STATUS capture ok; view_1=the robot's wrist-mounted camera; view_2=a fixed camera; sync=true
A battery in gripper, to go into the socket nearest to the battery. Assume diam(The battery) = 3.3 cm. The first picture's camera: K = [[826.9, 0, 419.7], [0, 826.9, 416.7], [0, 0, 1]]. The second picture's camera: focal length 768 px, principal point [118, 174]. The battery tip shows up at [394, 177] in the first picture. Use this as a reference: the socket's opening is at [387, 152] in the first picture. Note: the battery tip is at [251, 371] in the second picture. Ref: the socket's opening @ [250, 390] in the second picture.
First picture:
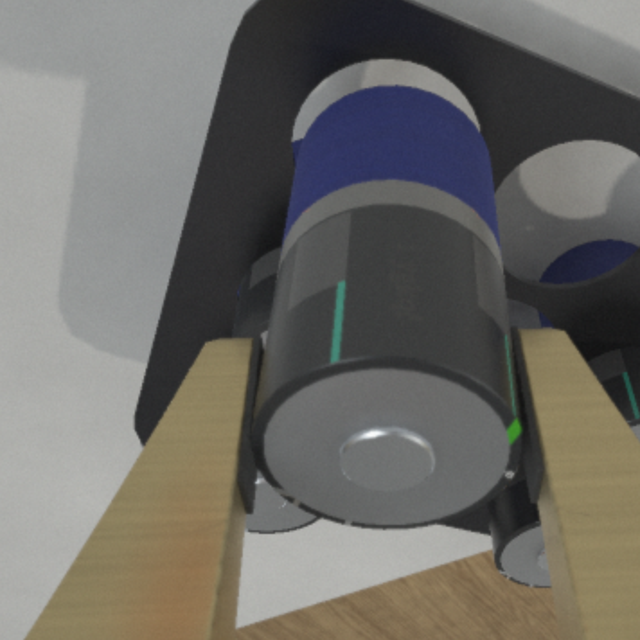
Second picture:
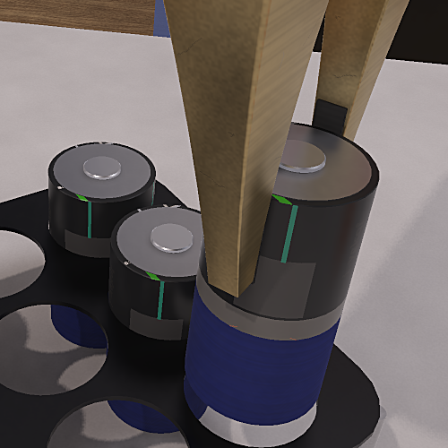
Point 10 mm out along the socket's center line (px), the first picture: [388, 184]
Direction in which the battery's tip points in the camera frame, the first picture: [-0.01, -0.75, 0.66]
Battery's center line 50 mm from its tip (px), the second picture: [286, 203]
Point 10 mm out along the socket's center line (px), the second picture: [255, 363]
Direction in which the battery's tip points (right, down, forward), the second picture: [-0.05, 0.84, 0.54]
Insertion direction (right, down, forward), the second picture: [-0.04, 0.82, 0.56]
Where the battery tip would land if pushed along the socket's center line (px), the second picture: [247, 392]
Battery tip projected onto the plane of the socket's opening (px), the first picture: [393, 153]
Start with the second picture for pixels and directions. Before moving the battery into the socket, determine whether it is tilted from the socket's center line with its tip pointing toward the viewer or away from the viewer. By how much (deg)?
Toward, 2.1°
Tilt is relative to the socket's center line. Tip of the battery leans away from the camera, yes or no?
No
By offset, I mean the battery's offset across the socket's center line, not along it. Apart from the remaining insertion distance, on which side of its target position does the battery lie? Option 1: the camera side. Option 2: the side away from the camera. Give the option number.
1
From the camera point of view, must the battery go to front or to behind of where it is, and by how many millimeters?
To behind, 1 mm
